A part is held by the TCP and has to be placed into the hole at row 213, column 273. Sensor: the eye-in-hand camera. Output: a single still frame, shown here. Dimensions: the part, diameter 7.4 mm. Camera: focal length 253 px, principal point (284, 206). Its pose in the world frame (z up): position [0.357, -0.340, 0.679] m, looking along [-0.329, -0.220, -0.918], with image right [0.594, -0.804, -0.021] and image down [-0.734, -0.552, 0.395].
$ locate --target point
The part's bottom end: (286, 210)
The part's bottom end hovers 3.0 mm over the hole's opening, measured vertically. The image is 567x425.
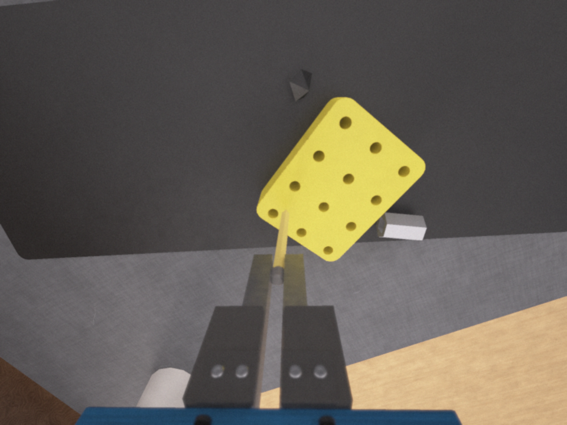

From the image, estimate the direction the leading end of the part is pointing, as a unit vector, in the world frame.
[0.02, -0.03, -1.00]

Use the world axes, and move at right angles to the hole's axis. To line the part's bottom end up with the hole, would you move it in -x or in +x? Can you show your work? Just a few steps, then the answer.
Move right ≈ -11.0 mm, along [0.51, -0.86, 0.00]
Move away from the camera ≈ 5.9 mm, along [-0.86, -0.51, 0.00]
x: -11.0 × 0.51 + 5.9 × -0.86 = -10.7 mm
Final answer: -x

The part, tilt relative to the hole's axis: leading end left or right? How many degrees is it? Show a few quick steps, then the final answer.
Leading end at (286, 210)
50 mm back along its center line: (282, 239)
If it were straight, that would be at (284, 239)
The difference has a component of 2.5 px left
At about 1.45 px/mm, that's 2.5 / 1.45 = 1.7 mm
Its tail end leans asin(1.7 / 50) = 2° that way, so its leading end points right
Final answer: right, 2°

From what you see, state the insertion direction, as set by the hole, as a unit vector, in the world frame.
[0.00, 0.00, -1.00]

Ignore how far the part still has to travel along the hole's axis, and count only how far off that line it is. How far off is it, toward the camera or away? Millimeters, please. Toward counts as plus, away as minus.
+5.9 mm

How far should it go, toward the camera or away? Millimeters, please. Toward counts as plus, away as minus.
-5.9 mm
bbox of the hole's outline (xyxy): [267, 208, 278, 218]
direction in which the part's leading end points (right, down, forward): [0.06, -0.40, 0.92]
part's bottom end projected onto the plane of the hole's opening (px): (286, 208)
